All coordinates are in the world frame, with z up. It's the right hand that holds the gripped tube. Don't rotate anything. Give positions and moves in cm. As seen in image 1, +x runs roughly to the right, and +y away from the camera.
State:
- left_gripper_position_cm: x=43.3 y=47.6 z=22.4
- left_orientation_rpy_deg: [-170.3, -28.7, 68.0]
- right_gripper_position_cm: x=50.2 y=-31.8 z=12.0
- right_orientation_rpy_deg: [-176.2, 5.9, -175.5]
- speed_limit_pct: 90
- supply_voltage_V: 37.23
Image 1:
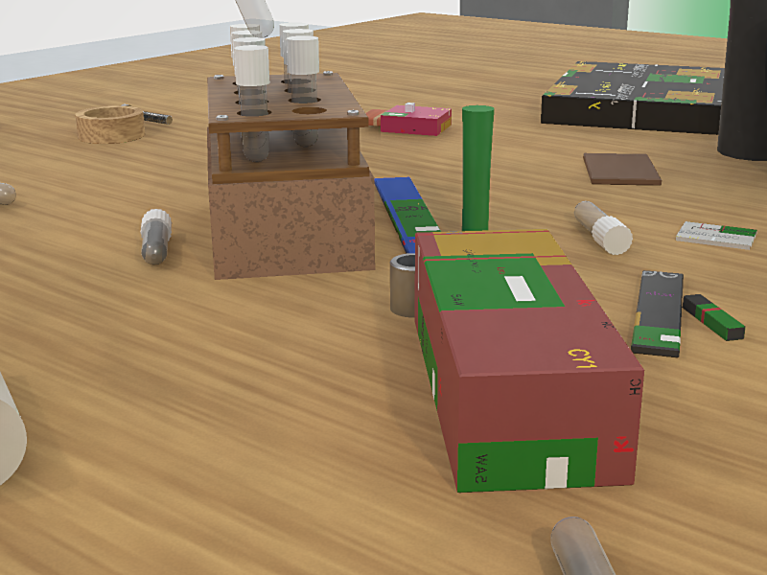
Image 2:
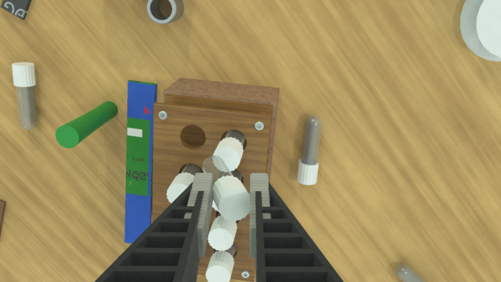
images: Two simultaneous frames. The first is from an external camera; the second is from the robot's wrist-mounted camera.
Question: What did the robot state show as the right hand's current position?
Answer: x=50.2 y=-31.8 z=12.0
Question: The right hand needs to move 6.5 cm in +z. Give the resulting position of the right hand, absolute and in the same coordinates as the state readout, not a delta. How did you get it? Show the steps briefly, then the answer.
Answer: Now at x=50.2 y=-31.8 z=12.0
Move by x=0.0 y=0.0 z=6.5
x: 50.2 + 0.0 = 50.2
y: -31.8 + 0.0 = -31.8
z: 12.0 + 6.5 = 18.5
So: x=50.2 y=-31.8 z=18.5
